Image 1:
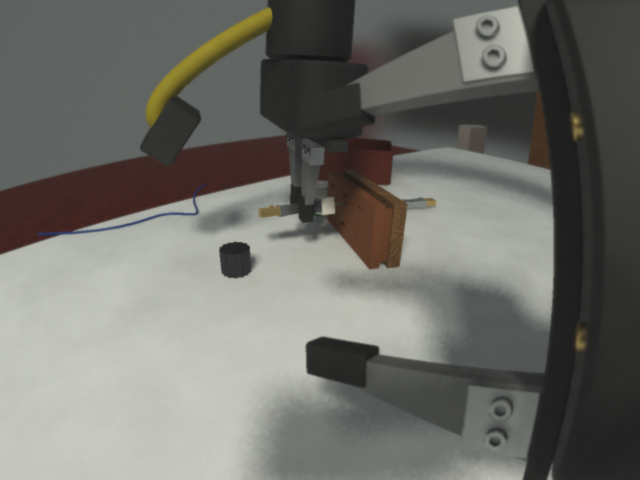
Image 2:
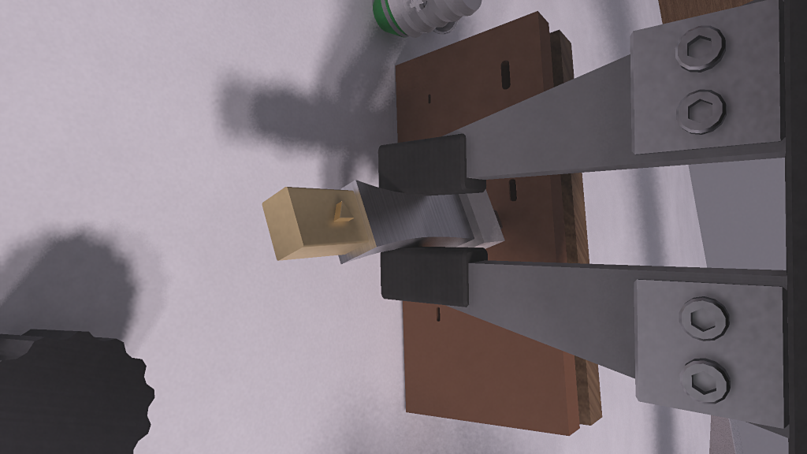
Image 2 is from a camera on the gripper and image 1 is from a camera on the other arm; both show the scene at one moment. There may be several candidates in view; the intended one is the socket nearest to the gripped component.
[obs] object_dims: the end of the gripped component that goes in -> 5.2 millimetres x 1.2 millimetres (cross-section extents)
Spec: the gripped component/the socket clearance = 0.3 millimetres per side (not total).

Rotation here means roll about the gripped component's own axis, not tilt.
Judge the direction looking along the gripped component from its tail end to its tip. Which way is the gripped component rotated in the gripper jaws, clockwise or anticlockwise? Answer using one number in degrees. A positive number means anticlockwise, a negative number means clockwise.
21.1
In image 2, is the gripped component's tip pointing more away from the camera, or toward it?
away
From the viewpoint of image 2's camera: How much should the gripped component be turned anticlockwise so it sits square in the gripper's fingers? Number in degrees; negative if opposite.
-21.1
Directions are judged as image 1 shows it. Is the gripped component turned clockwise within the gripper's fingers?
no
